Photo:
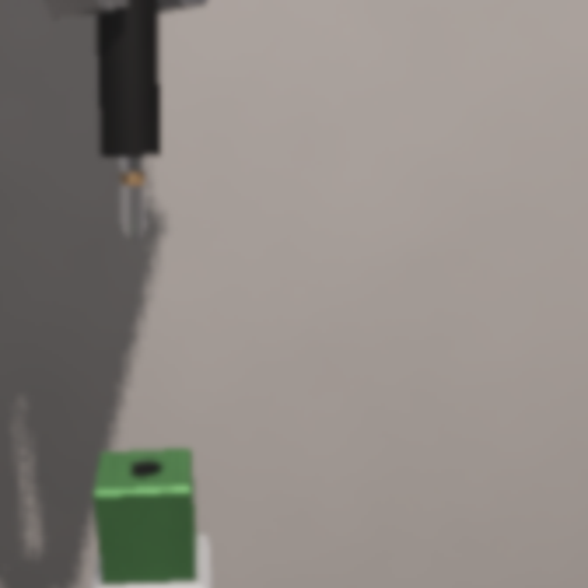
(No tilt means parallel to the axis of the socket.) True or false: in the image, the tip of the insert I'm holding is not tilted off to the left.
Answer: False
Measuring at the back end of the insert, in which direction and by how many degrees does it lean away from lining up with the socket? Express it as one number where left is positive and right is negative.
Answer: -3°
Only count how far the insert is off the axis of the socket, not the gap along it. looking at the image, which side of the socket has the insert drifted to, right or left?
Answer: right
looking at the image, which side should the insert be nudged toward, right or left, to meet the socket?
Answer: left
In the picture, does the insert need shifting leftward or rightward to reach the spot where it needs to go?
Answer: It needs shifting leftward.
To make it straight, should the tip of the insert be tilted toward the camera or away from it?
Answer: The tip should be tilted 6° away from the camera.
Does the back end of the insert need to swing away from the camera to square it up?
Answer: No
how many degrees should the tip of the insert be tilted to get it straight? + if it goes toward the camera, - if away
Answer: -6°
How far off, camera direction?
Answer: 31 mm too far from the camera.
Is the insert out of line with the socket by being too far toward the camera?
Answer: No
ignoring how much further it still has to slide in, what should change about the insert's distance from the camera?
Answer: make it closer
